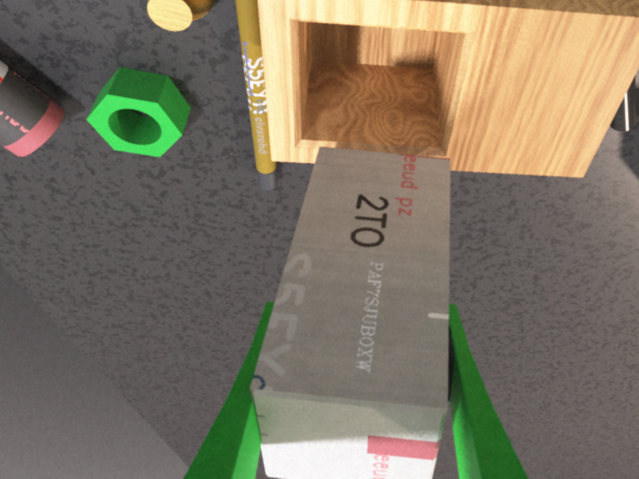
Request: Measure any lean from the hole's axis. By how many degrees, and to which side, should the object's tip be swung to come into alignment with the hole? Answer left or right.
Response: 6 degrees, left
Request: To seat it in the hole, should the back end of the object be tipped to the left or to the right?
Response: right
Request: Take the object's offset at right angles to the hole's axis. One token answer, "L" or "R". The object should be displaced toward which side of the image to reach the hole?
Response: L
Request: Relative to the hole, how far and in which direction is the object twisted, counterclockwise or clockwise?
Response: It's twisted 2° counterclockwise.
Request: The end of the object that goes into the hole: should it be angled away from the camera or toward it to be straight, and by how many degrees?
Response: Toward the camera, 8°
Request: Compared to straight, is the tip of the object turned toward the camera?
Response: No
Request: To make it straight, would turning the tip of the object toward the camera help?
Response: Yes
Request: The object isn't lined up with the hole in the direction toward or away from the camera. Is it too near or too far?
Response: Too far
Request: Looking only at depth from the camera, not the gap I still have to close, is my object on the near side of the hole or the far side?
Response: It's on the far side.
